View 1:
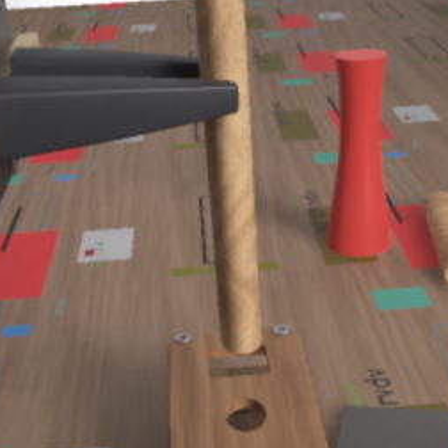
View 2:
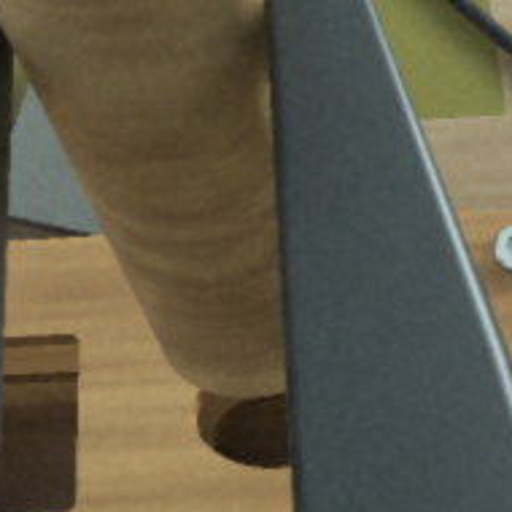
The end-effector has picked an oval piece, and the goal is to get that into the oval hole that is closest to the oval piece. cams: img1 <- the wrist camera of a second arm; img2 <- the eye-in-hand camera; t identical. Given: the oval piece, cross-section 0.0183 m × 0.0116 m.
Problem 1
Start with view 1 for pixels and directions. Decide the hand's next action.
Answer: It's lined up and straight, so guide it straight in.
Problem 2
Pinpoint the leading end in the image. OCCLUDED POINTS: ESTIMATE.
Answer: (241, 340)
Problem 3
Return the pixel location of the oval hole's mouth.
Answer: (245, 414)
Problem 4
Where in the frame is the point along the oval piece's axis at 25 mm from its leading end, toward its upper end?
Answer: (235, 259)
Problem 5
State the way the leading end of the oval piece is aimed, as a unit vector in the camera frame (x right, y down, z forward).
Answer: [0.05, 0.84, 0.53]
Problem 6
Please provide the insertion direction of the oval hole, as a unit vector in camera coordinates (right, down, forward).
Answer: [0.05, 0.84, 0.53]
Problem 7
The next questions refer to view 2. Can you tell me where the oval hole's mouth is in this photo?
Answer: (273, 410)
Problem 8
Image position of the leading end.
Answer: (249, 339)
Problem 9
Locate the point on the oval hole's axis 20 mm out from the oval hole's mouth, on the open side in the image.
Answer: (255, 356)
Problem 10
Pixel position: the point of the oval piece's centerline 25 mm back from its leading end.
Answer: (219, 252)
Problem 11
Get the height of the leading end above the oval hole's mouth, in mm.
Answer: 25.4
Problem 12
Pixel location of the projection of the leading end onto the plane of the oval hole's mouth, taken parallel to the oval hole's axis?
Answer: (273, 409)
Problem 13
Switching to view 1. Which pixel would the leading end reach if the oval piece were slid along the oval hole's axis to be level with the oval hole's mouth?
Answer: (245, 414)
